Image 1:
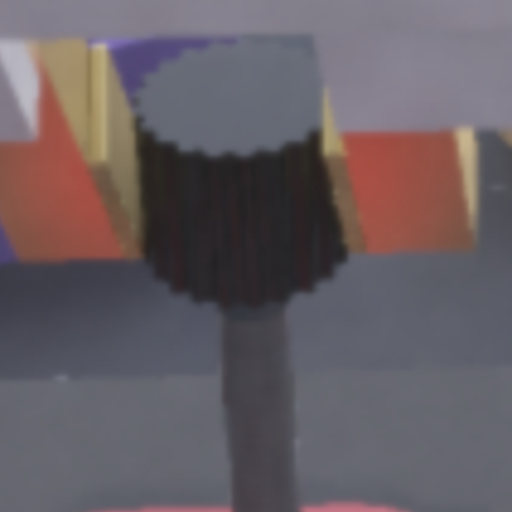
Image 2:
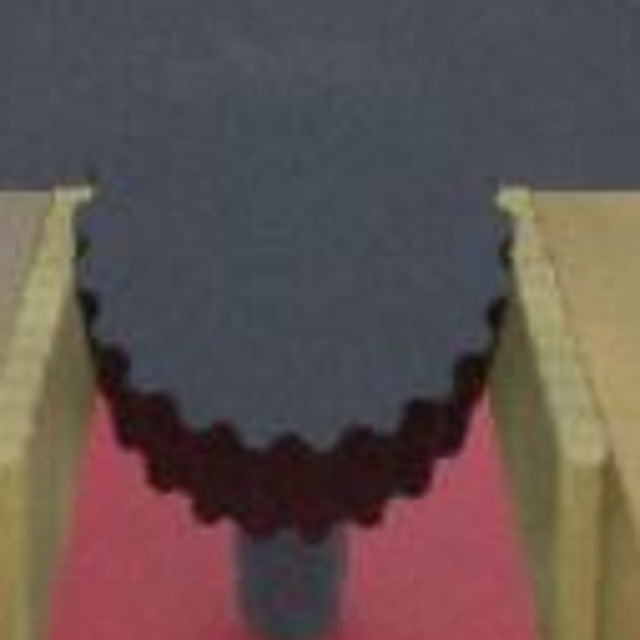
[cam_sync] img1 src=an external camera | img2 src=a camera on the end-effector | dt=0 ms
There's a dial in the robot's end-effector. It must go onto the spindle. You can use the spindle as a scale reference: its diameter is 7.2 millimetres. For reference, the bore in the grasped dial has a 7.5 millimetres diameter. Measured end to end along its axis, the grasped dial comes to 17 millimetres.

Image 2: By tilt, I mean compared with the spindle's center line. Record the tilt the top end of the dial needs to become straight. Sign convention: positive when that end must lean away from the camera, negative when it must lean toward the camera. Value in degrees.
5°
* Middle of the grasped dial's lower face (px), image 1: (248, 248)
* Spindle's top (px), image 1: (252, 303)
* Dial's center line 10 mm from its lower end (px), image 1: (242, 162)
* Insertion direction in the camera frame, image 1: [0.08, 0.87, 0.49]
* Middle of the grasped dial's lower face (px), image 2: (291, 351)
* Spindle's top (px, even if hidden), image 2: (291, 395)
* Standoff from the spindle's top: 0.62 cm
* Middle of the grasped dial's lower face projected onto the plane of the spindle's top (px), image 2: (291, 396)
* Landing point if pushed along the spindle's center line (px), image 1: (252, 303)
